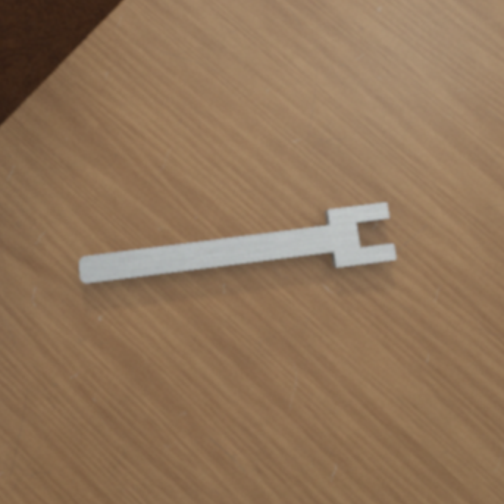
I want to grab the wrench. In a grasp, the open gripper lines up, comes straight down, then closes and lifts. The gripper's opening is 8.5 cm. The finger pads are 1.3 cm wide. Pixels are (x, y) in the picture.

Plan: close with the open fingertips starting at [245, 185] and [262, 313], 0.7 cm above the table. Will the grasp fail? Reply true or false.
false
